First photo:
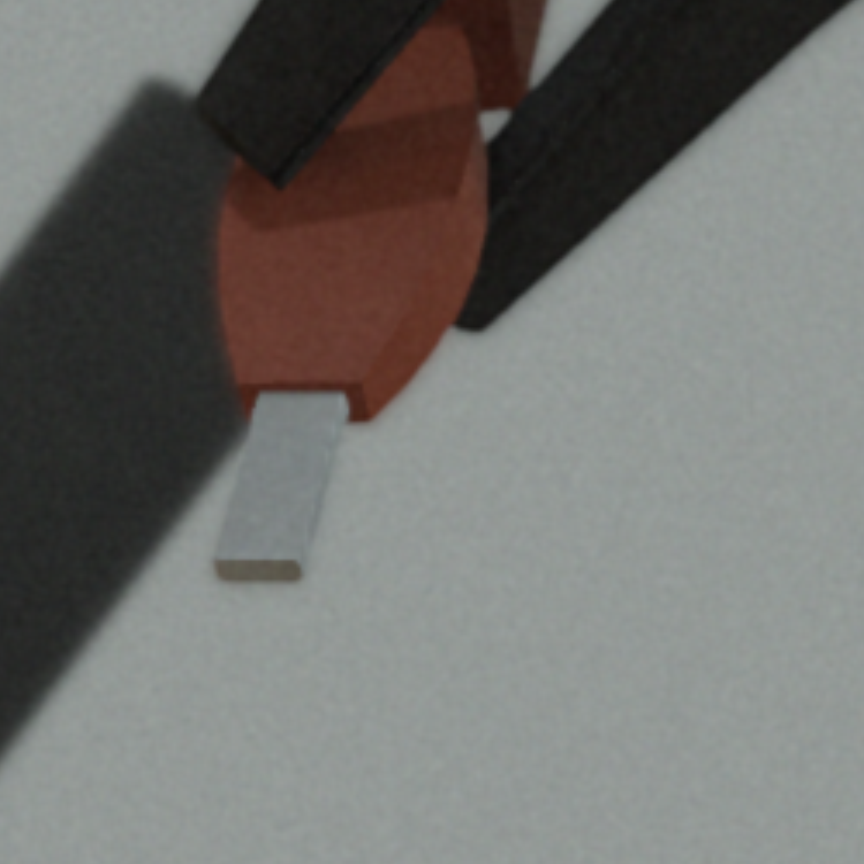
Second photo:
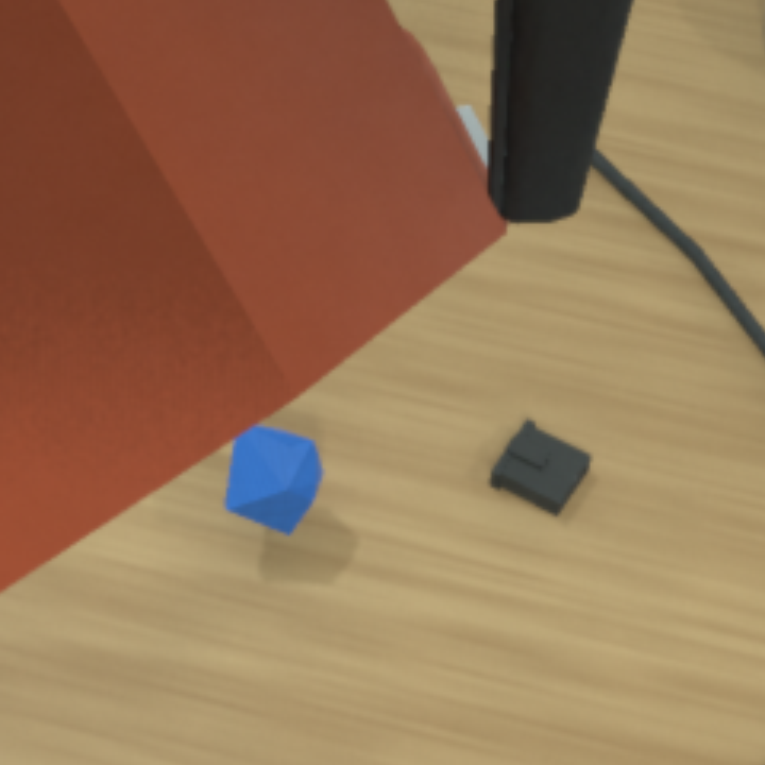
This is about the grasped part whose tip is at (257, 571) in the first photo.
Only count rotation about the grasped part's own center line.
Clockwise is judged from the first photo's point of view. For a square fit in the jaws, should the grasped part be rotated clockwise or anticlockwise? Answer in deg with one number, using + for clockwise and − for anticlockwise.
-31
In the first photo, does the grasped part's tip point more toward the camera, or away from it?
toward
